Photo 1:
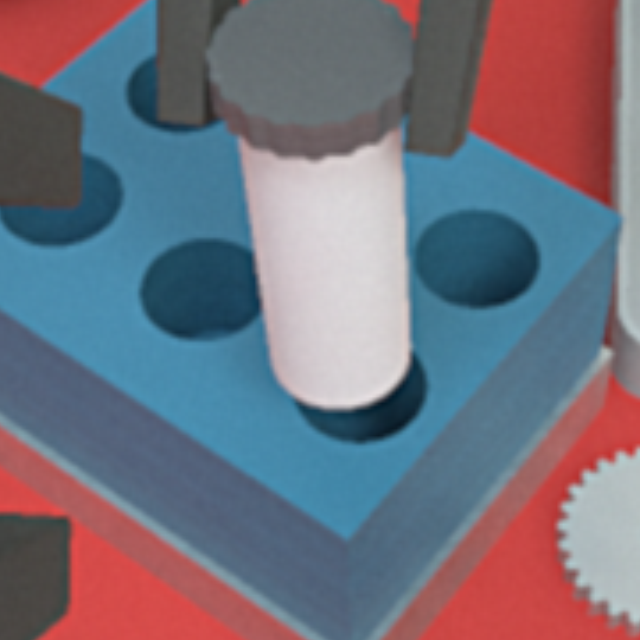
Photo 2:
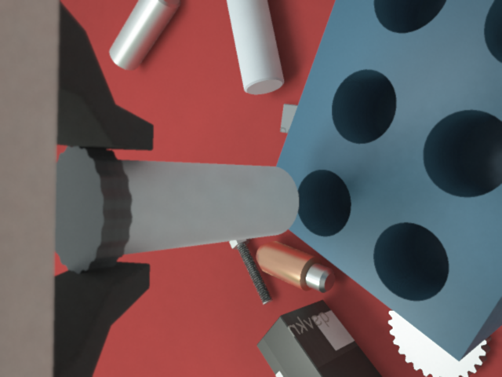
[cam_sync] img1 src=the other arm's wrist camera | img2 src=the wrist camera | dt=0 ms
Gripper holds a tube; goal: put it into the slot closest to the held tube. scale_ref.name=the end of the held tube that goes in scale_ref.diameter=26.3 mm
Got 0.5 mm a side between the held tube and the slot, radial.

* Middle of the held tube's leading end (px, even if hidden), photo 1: (340, 354)
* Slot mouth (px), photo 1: (360, 386)
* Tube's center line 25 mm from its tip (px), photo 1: (333, 270)
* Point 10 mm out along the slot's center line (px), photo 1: (359, 358)
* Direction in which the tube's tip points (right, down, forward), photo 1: [0.00, 0.63, 0.77]
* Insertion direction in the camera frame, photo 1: [-0.03, 0.60, 0.80]
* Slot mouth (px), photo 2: (322, 203)
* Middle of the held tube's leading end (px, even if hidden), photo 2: (273, 200)
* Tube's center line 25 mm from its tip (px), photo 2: (225, 202)
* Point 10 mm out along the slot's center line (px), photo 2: (306, 204)
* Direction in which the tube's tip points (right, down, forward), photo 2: [0.69, -0.01, 0.72]
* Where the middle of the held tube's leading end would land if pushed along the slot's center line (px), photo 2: (307, 197)
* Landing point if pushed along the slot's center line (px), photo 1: (343, 414)
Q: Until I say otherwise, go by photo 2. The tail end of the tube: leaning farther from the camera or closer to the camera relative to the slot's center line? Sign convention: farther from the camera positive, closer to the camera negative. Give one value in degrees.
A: -2.1
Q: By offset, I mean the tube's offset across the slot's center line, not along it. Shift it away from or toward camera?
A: Toward
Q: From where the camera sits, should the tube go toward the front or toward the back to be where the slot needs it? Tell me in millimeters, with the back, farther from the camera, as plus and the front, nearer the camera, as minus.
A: -7 mm
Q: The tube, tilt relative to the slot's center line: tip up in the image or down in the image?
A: Down
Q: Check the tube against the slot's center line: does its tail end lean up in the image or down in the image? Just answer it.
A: Up
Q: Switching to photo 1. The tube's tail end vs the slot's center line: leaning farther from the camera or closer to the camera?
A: Farther
